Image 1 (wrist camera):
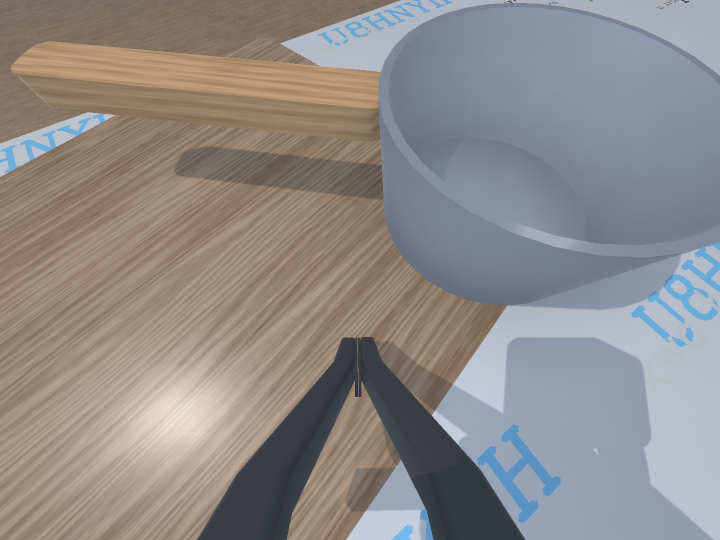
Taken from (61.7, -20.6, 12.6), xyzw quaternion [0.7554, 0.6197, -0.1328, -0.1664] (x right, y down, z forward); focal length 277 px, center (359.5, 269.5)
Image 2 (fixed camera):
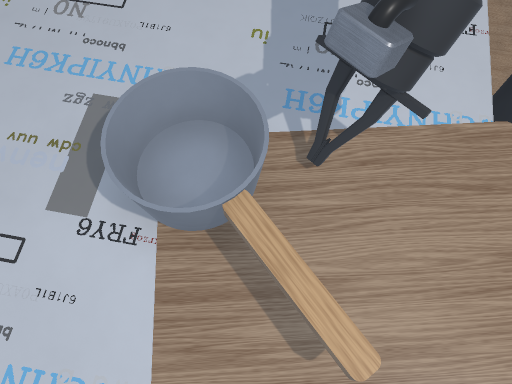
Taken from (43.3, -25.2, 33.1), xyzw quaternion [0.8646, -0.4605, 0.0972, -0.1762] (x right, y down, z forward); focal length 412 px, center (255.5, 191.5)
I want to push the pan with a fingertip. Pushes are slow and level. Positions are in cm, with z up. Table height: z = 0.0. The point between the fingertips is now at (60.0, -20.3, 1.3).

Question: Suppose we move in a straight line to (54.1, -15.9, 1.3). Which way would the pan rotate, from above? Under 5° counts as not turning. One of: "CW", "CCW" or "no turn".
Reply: CW

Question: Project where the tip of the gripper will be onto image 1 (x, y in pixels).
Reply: (421, 211)
